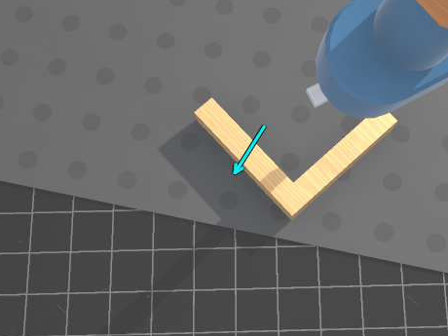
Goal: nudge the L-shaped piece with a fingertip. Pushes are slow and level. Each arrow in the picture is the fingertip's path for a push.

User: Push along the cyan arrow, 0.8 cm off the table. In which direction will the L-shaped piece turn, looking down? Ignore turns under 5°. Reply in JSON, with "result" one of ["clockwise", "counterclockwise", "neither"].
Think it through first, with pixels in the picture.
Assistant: The push goes from (264, 126) to (234, 172).
In the picture, it goes mostly down.
The center of mass is at (293, 157).
The push's line passes left of the center of mass.
Pushing down, left of the center of mass, turns it counterclockwise.
Answer: {"result": "counterclockwise"}
